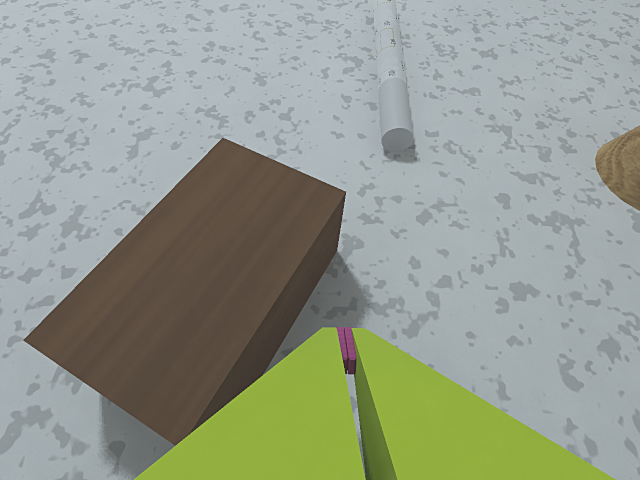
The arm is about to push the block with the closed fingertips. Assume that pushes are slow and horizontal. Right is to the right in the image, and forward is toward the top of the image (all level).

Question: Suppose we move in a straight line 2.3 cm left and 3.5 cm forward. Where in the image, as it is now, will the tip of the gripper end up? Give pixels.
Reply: (271, 228)

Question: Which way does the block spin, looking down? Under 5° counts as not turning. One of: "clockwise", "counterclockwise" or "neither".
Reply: counterclockwise

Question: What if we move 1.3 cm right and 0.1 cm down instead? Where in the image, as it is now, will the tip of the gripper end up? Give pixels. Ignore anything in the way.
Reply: (389, 335)

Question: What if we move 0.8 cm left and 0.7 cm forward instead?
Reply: (316, 311)
